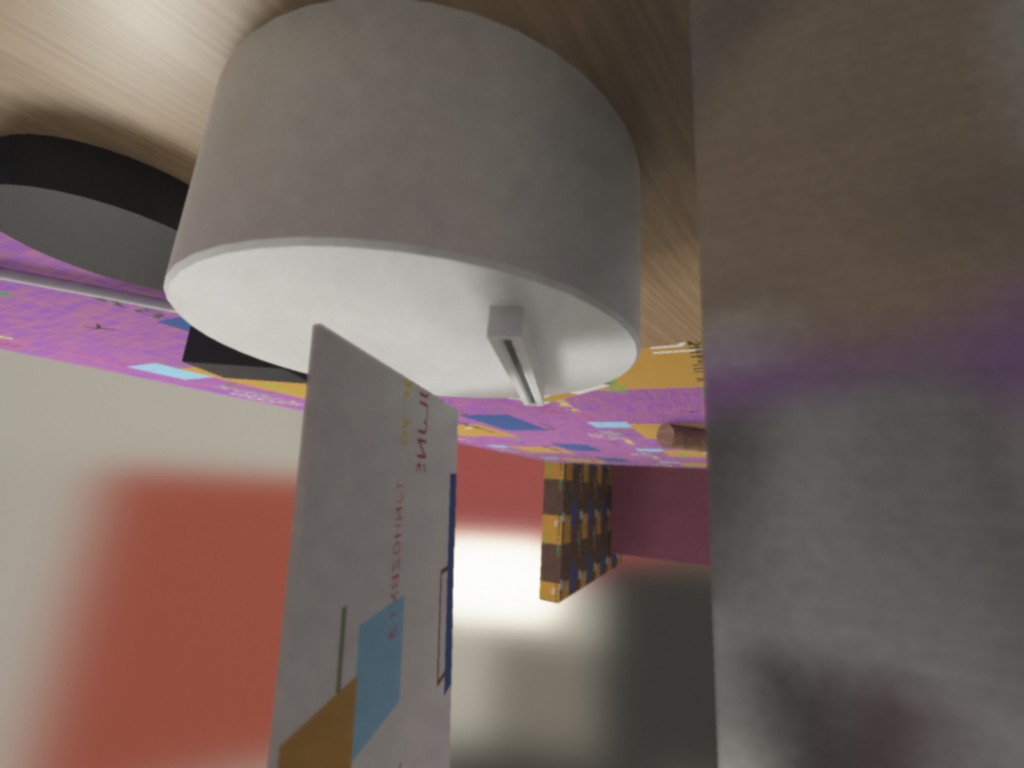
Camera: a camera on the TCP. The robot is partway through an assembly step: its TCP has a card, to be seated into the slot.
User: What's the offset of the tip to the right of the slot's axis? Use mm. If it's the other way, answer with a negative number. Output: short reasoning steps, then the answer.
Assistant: Tip at (413, 382), slot at (523, 381)
Gap along the axis ≈ 7.2 mm
Pushed straight in, it lands at (418, 340)
Its miss has a component of 106.3 px to the left
Scale that way ≈ 5.22 px/mm
Offset = 106.3 / 5.22 = 20.4 mm
Answer: -20.4
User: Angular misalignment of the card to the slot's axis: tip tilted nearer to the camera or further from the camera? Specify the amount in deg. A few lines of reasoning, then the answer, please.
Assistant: Tip at (413, 382)
50 mm back along its center line: (395, 742)
If it were straight, that would be at (369, 743)
The difference has a component of 0.2 px further from the camera
At about 4.64 px/mm, that's 0.2 / 4.64 = 0.0 mm
Its tail end leans asin(0.0 / 50) = 0° that way
Answer: 0°
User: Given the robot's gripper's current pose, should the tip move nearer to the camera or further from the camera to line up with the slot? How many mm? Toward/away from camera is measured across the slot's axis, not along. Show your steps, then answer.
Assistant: Tip at (413, 382), slot at (523, 381)
Gap along the axis ≈ 7.2 mm
Pushed straight in, it lands at (418, 340)
Its miss has a component of 31.1 px nearer to the camera
Scale that way ≈ 1.38 px/mm
Offset = 31.1 / 1.38 = 22.5 mm
Answer: Further, 22.5 mm
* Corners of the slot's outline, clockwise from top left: (502, 342), (510, 342), (535, 403), (530, 403)
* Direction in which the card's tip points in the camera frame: [0.00, -0.98, 0.22]
